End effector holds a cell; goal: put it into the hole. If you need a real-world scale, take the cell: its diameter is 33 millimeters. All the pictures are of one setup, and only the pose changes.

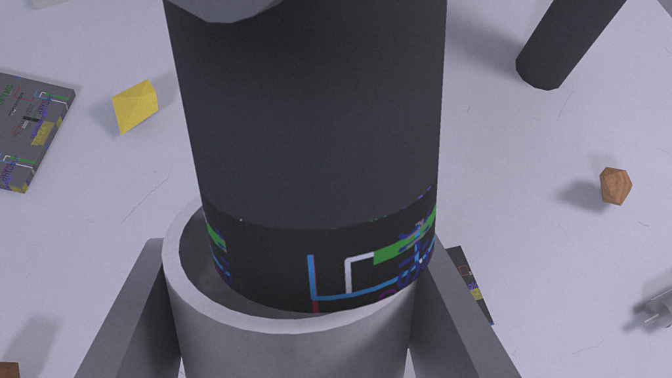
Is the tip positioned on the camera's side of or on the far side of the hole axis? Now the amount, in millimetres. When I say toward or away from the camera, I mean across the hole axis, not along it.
2.7 mm to the camera's side
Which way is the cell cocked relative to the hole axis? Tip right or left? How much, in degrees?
3 degrees right
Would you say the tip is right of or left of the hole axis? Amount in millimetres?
4.6 mm right
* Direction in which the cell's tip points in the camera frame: [0.04, 0.86, 0.51]

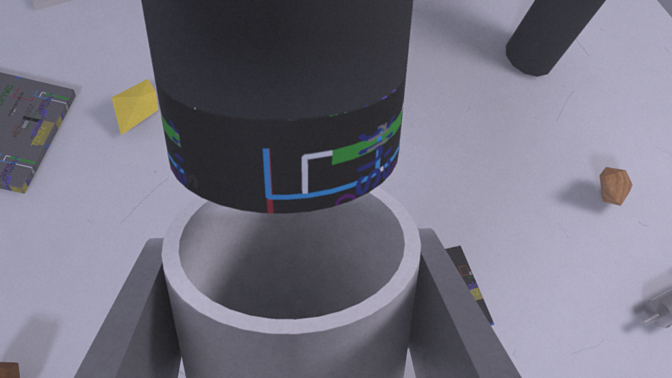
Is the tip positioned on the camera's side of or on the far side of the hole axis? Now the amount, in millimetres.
3.1 mm to the far side
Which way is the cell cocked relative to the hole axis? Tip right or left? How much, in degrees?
0 degrees
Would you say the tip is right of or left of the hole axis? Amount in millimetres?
0.7 mm left
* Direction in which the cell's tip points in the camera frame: [-0.02, 0.83, 0.56]

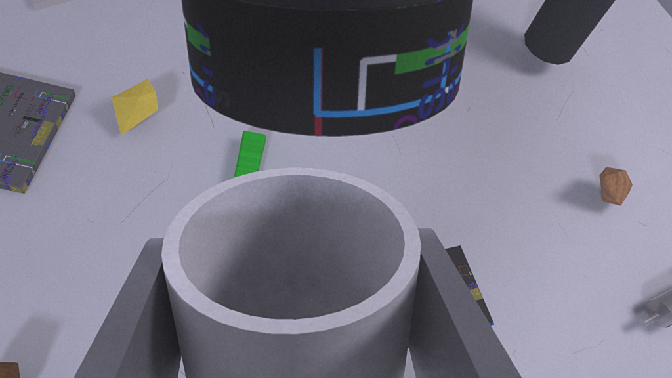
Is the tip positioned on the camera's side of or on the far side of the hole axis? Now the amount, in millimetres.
2.1 mm to the camera's side
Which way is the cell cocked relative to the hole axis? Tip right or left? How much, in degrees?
1 degree left
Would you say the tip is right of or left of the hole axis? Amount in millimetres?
4.8 mm right
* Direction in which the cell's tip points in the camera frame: [-0.03, 0.83, 0.55]

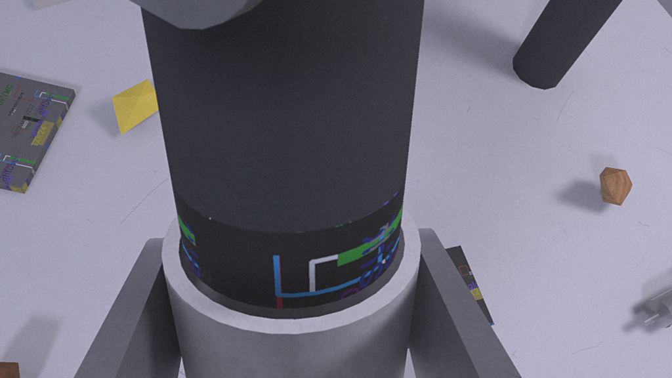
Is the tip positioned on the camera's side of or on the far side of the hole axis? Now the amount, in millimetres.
0.1 mm to the camera's side
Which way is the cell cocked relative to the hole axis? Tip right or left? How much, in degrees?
0 degrees
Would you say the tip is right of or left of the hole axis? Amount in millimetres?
0.1 mm left
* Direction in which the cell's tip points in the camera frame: [-0.02, 0.82, 0.57]

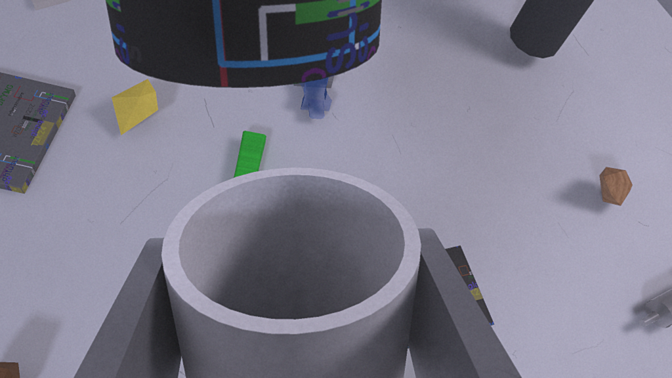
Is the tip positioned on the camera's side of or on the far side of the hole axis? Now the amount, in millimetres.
2.7 mm to the far side
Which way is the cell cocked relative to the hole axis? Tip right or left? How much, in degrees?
0 degrees
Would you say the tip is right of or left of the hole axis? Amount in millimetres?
4.6 mm left
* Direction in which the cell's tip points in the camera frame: [-0.02, 0.85, 0.52]

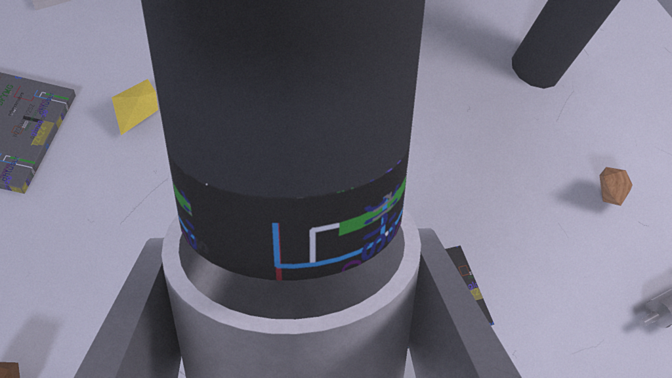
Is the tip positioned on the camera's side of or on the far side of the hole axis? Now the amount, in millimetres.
0.0 mm
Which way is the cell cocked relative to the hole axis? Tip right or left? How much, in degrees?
0 degrees
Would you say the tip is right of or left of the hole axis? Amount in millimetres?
0.0 mm
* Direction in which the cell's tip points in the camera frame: [-0.02, 0.83, 0.56]

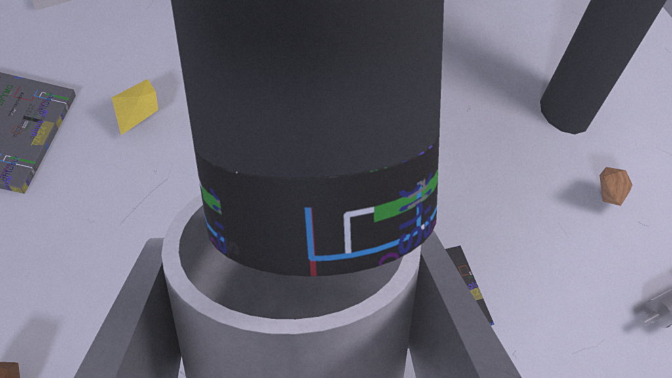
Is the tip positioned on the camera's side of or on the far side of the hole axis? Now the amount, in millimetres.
2.9 mm to the camera's side
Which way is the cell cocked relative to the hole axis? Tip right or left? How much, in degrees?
3 degrees right
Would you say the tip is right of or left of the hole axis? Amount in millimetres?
4.4 mm right
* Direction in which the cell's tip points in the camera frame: [0.04, 0.91, 0.42]

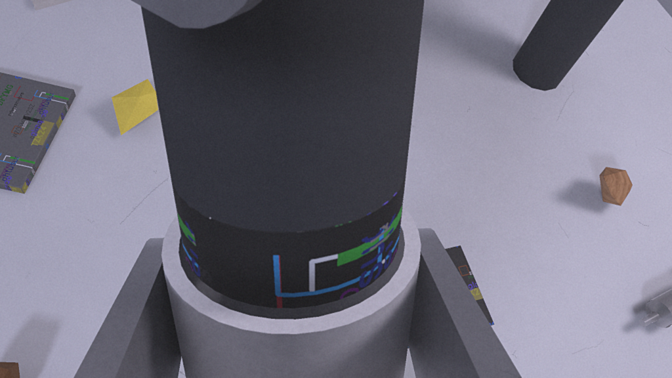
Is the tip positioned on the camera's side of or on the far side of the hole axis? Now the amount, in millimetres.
0.0 mm
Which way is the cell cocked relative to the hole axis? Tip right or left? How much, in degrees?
0 degrees
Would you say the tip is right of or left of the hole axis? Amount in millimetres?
0.1 mm left
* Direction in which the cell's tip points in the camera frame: [-0.02, 0.82, 0.57]
